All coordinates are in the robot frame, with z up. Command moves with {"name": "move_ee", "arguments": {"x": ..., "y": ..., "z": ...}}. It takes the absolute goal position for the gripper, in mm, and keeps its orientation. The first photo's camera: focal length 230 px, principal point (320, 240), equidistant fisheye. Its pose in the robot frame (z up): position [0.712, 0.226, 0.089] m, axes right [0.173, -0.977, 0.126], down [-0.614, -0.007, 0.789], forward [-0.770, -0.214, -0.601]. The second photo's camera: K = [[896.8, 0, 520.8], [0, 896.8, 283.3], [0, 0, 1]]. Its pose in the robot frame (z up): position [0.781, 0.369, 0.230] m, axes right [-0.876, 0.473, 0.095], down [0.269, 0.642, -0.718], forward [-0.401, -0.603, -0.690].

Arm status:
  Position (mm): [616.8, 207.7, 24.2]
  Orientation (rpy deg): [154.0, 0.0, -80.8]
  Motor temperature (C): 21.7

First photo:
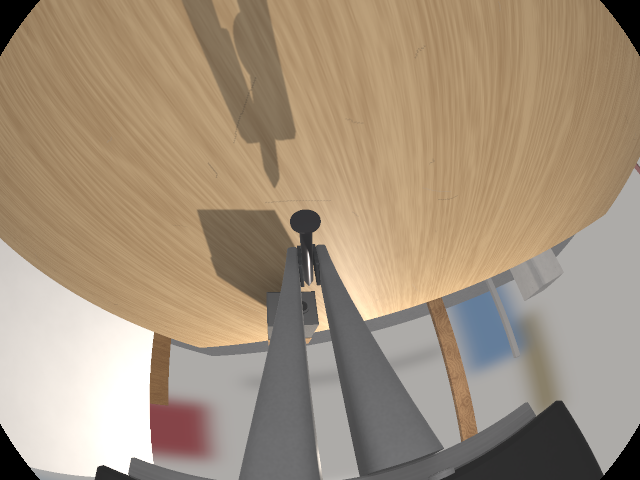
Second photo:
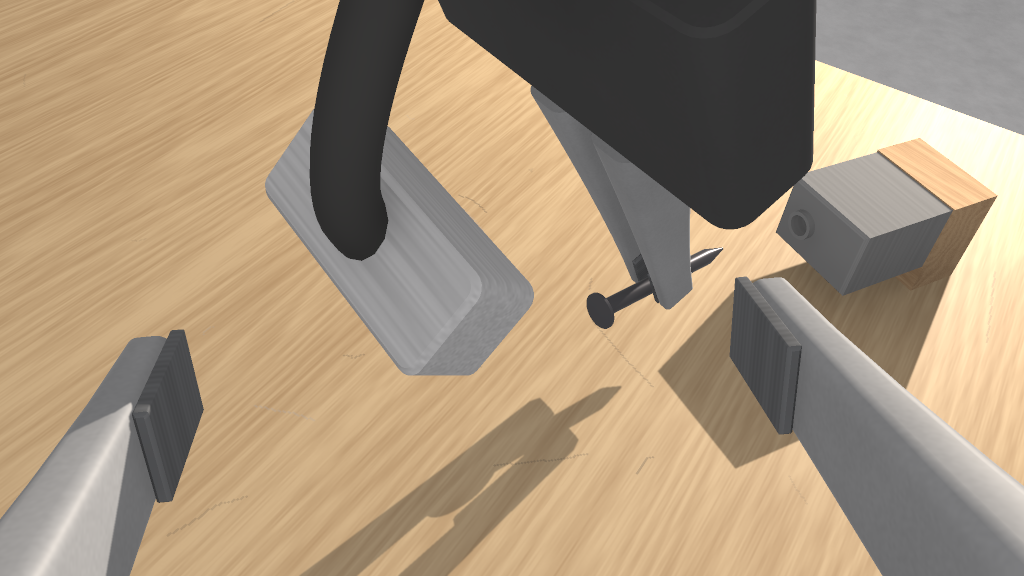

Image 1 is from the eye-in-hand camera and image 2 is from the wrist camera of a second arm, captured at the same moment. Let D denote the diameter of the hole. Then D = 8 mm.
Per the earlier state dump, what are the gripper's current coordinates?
[616.8, 207.7, 24.2]
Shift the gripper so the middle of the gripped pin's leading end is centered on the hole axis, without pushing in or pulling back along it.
{"name": "move_ee", "arguments": {"x": 616.8, "y": 207.7, "z": 23.5}}
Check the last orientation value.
[154.0, 0.0, -80.8]
